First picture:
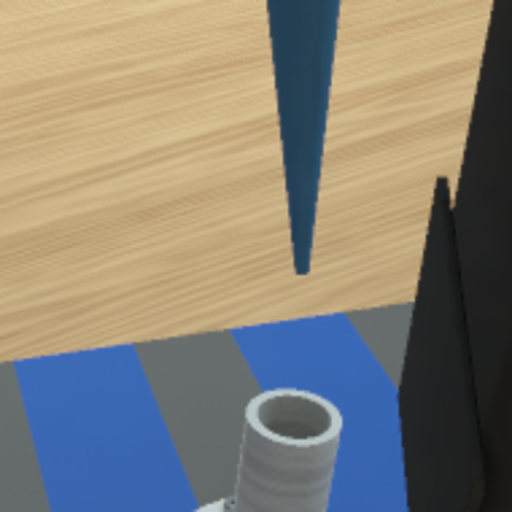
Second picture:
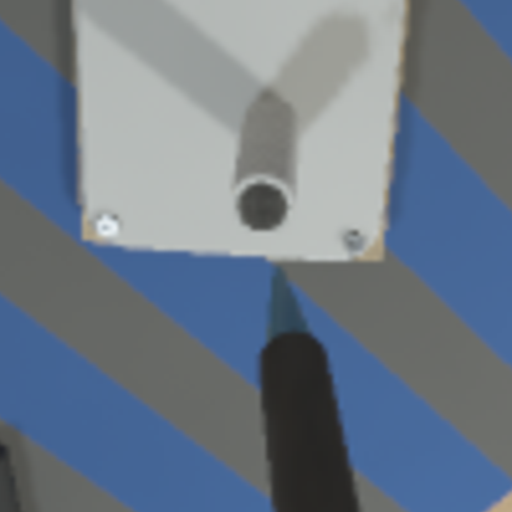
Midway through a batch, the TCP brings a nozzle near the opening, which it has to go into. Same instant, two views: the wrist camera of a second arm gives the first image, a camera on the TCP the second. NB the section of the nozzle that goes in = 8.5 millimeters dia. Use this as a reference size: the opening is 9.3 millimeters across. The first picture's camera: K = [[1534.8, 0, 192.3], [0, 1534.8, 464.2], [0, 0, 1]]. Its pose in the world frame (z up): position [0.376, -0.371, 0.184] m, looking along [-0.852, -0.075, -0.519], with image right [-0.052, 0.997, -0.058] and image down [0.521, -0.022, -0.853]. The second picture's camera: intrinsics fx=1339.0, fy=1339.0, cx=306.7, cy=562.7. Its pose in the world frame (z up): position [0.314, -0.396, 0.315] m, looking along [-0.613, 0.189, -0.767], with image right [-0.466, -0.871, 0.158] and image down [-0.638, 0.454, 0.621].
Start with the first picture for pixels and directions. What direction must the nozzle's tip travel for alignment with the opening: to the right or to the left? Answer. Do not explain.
right
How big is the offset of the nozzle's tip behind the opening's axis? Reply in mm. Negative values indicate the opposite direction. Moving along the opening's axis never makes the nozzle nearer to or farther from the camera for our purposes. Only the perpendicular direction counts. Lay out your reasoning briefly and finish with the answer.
The first picture: tip at [302, 271], opening at [294, 416]
The second picture: tip at [278, 270], opening at [262, 207]
Let g be the gap along the axis, d the offset away from the first picture's camera, and s the offset to the right in the first picture
s ≈ -1.7 mm
In the first picture it looks 17.2 mm out along the axis: 0.82 g + 0.57 d = 17.2
In the second picture it looks 10.0 mm out along the axis: 0.4 g + 0.79 d + 0.47 s = 10.0
Solving: g = 17.7 mm, d = 4.7 mm
Answer: +4.7
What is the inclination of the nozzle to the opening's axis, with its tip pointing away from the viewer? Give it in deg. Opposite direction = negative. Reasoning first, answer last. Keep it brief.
If it were straight, the nozzle would be seen about 61° from end-on
It's seen about 58° from end-on
Its back end leans 61 - 58 = 3° toward the viewer, so its tip points away from the viewer
Answer: +3
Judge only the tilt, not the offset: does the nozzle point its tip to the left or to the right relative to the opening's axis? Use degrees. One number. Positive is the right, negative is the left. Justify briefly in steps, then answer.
Tip at [302, 271]
30 mm back along its center line: [303, 30]
If it were straight, that would be at [338, 28]
The difference has a component of 34.4 px to the left
At about 9.34 px/mm, that's 34.4 / 9.34 = 3.7 mm
Its back end leans asin(3.7 / 30) = 7° that way, so its tip points to the right
Answer: +7
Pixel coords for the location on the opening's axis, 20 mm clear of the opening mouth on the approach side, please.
[316, 276]
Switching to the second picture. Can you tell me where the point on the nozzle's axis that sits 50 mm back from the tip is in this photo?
[299, 400]
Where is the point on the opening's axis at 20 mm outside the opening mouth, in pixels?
[256, 256]
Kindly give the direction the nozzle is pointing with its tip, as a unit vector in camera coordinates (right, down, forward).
[-0.08, -0.55, 0.83]
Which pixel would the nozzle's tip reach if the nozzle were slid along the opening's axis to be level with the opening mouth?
[281, 226]
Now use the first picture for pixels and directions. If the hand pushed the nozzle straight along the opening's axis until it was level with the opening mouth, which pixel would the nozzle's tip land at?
[283, 393]
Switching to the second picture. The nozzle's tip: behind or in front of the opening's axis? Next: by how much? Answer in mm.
behind, 3.2 mm
